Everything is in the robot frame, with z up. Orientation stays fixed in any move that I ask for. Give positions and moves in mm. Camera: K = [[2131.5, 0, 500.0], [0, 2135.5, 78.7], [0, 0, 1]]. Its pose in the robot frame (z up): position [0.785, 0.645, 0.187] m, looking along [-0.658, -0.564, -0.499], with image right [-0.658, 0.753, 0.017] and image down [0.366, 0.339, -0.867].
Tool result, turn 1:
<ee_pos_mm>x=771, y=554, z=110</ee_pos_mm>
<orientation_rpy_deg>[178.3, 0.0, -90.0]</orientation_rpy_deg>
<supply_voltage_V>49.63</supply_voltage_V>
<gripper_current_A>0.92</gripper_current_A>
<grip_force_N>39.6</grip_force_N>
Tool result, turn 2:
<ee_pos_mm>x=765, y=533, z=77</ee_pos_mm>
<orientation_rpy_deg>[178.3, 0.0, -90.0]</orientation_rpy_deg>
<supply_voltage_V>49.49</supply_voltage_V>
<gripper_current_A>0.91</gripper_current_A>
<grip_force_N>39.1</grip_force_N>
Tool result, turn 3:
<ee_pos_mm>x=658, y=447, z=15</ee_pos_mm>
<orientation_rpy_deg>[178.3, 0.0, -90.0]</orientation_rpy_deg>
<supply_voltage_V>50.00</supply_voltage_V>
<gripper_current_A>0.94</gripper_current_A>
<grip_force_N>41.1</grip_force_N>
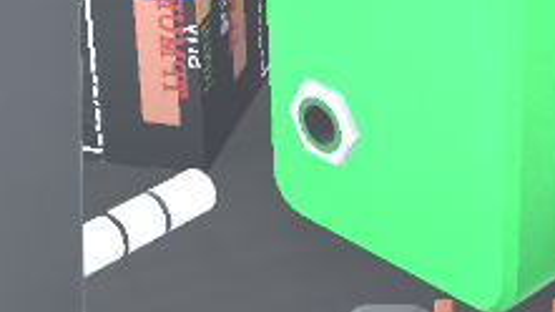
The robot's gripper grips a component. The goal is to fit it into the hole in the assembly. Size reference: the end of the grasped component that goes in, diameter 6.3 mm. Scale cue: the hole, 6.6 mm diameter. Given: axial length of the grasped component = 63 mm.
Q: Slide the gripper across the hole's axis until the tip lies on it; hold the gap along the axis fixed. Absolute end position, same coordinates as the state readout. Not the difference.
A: x=658, y=447, z=15
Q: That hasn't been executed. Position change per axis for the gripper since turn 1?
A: x=-113, y=-107, z=-95
